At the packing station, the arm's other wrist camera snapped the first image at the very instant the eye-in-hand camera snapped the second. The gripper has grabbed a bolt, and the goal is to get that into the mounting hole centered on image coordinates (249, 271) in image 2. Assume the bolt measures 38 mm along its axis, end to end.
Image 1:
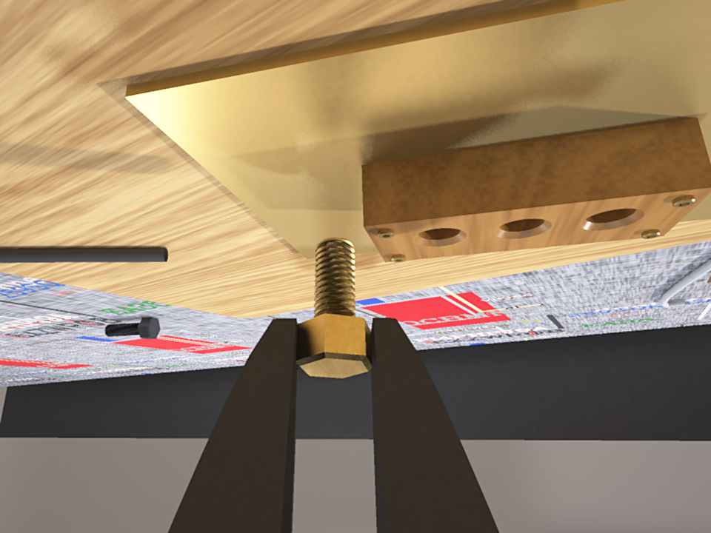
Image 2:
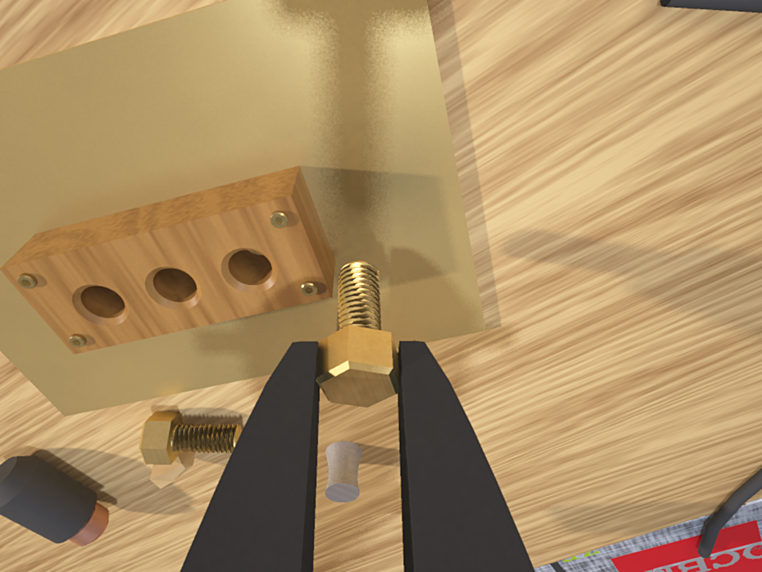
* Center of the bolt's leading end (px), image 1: (334, 246)
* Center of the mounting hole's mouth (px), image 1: (439, 237)
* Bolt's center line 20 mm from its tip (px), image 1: (334, 307)
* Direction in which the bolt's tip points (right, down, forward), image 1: [-0.02, -0.87, 0.49]
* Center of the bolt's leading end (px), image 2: (359, 274)
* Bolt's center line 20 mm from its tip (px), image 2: (359, 329)
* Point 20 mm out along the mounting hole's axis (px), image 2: (234, 315)
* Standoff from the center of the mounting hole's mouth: 2 mm
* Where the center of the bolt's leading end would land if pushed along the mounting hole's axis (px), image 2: (359, 269)
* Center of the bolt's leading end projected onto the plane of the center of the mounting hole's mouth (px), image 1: (334, 239)
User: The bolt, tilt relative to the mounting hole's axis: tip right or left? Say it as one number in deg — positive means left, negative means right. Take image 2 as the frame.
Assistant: 3
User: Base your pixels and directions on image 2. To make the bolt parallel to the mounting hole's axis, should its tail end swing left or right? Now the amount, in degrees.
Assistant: Left, 3 degrees
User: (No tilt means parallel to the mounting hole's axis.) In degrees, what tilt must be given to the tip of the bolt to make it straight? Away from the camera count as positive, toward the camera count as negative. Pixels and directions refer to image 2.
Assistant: +11°
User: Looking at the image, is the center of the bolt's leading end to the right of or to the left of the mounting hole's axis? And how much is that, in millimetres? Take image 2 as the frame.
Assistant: Right, 31 mm
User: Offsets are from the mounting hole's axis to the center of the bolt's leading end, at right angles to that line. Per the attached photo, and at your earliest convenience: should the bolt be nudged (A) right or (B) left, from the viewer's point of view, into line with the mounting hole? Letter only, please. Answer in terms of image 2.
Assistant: B
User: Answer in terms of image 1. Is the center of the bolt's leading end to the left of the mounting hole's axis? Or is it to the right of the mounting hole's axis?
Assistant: Left
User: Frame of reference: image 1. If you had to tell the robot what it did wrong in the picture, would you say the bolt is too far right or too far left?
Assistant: I'd say it's too far left.
